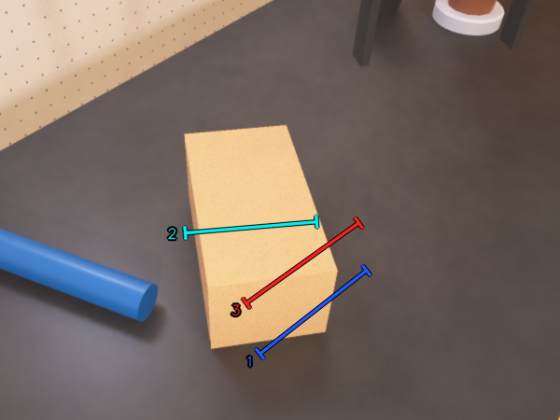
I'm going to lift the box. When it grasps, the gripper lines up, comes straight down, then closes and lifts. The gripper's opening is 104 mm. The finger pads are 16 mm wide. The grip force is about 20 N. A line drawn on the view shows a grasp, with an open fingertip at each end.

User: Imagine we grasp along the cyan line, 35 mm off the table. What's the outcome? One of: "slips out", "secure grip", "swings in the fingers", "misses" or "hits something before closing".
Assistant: secure grip
